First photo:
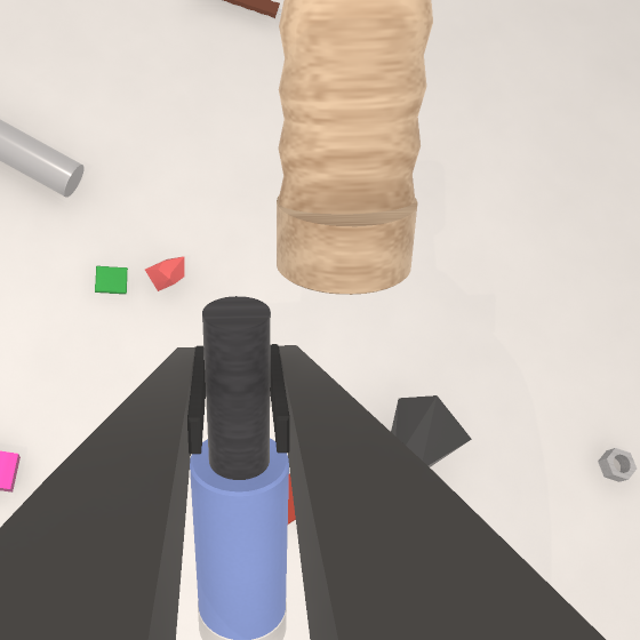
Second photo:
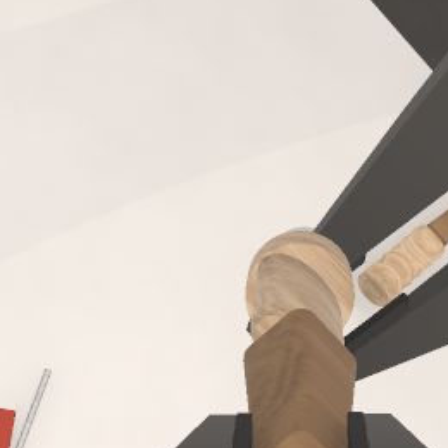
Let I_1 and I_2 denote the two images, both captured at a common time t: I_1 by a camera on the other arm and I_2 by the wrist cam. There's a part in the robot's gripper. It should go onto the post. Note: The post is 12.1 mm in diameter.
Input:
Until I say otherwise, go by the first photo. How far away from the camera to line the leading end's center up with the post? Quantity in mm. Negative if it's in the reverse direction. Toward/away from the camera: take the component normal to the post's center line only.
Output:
11

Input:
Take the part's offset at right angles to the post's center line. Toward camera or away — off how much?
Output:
11 mm toward the camera.

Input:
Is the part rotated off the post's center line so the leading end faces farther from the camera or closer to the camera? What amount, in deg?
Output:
0°

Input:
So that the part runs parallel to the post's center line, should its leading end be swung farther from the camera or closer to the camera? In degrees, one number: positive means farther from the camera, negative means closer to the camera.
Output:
0

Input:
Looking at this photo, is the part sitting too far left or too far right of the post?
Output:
It's sitting too far right.

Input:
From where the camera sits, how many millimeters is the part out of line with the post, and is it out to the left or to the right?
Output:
17 mm, to the right

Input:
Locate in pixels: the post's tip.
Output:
(236, 312)

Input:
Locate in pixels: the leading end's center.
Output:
(342, 265)

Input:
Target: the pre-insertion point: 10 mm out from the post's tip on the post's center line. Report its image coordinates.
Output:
(235, 260)

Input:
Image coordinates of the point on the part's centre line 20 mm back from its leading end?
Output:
(349, 133)

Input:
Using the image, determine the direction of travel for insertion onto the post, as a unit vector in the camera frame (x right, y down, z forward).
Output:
[0.03, 0.87, 0.50]

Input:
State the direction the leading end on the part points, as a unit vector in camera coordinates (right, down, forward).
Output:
[0.03, 0.87, 0.49]

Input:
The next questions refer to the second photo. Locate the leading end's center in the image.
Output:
(299, 281)

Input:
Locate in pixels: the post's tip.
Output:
(306, 357)

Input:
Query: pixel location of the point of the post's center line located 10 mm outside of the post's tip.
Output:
(307, 374)

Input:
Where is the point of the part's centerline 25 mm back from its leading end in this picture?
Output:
(299, 321)

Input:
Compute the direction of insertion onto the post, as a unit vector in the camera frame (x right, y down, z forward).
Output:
[0.03, -0.34, 0.94]

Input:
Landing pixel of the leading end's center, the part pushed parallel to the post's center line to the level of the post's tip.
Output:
(299, 263)

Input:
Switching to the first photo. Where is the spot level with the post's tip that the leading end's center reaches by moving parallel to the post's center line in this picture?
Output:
(337, 346)

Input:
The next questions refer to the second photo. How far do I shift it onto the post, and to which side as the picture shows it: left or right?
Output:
1 mm to the right

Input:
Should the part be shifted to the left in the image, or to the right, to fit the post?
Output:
It should be shifted to the right.
